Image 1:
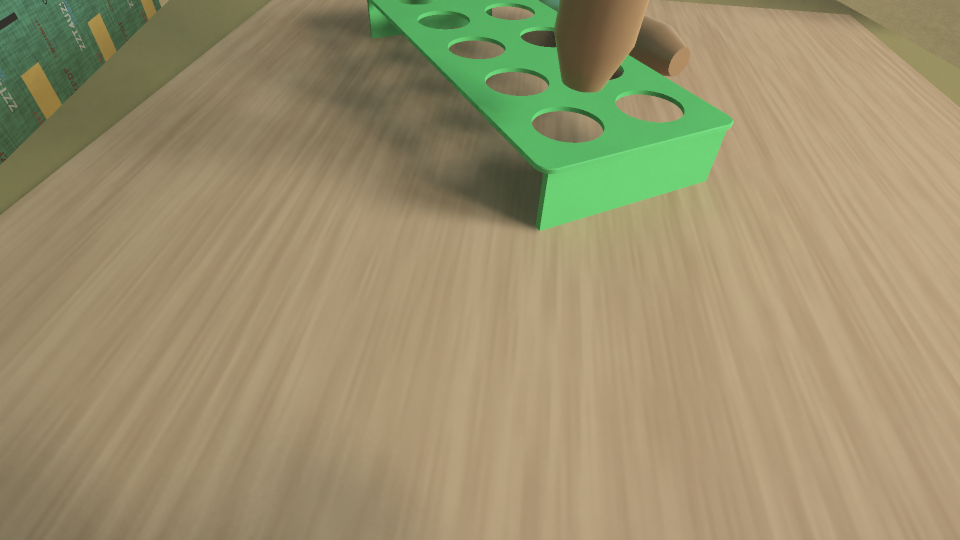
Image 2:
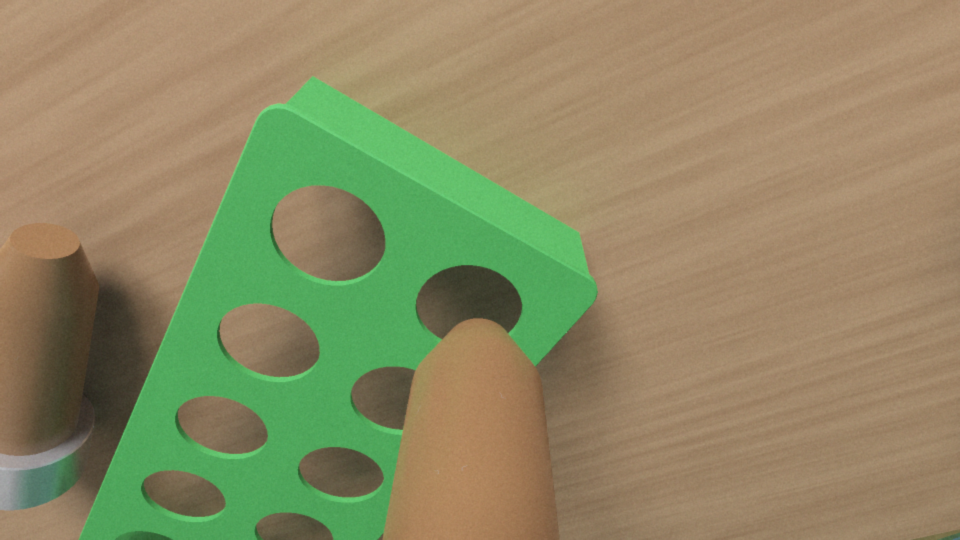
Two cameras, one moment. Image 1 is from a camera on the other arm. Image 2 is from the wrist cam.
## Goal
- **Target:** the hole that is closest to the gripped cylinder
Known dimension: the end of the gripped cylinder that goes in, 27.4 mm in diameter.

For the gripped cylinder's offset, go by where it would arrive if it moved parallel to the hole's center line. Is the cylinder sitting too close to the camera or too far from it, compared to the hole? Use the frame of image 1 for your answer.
Too close

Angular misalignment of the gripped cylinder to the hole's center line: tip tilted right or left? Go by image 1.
left

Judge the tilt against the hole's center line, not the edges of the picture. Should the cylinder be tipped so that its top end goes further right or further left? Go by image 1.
left

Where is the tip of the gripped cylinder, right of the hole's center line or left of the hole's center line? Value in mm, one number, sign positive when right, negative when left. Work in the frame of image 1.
3

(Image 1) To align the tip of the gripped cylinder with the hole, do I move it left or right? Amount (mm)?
3 mm left

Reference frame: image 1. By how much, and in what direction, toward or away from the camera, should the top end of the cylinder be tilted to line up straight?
2° away from the camera

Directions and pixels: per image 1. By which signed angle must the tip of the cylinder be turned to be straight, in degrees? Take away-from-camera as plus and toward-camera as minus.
-2°
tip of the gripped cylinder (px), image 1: (582,82)
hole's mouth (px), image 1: (567,123)
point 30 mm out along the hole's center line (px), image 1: (581,45)
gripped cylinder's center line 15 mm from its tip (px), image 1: (593,39)
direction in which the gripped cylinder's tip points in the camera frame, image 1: [-0.10, 0.68, 0.73]
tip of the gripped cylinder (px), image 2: (478,345)
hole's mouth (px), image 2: (468,310)
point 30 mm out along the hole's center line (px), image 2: (463,391)
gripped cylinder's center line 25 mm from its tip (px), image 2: (475,420)
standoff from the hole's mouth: 19 mm
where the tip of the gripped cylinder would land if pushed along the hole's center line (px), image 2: (480,298)
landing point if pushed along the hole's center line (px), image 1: (573,129)

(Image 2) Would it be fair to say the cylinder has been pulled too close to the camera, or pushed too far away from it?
pulled

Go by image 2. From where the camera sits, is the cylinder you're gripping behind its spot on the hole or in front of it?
In front
